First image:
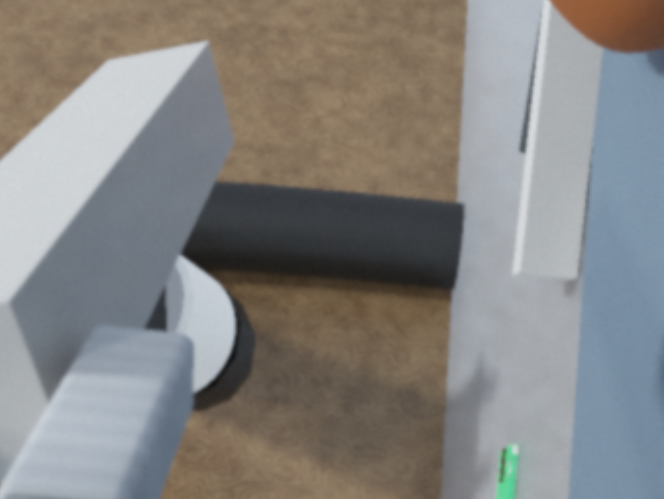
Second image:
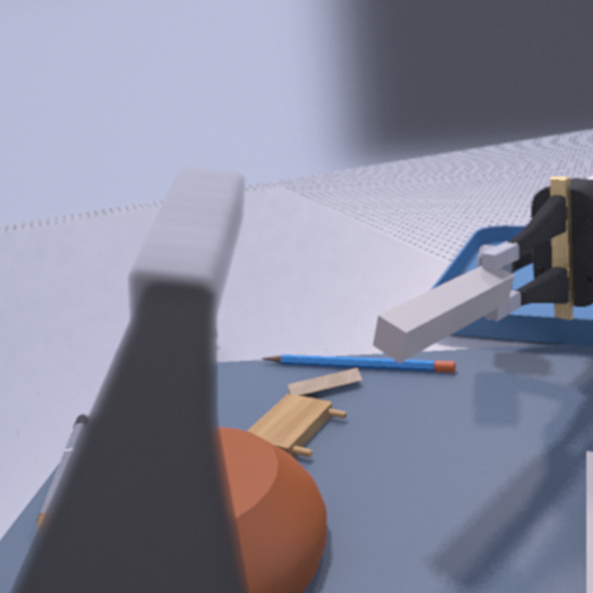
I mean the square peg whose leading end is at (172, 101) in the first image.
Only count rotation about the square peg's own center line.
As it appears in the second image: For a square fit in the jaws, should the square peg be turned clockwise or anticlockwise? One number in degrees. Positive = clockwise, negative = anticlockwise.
-17

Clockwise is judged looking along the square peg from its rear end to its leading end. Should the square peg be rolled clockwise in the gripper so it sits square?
yes

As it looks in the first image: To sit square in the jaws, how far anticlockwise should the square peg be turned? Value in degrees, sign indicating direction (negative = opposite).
-17
